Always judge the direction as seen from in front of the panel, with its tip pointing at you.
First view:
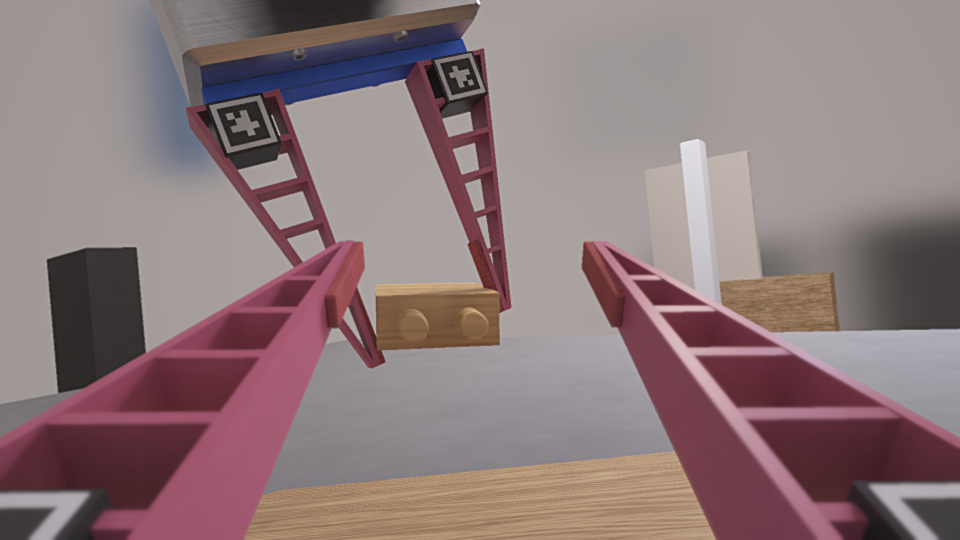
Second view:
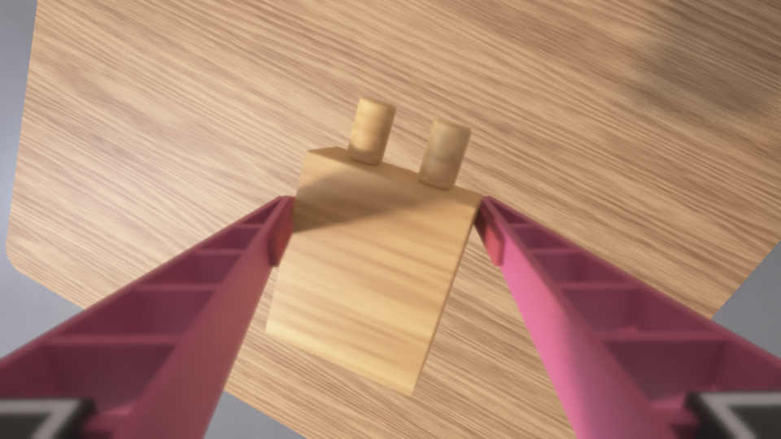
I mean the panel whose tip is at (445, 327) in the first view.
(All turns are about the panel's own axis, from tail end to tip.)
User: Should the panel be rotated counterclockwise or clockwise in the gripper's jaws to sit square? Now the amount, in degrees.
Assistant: counterclockwise, 18°
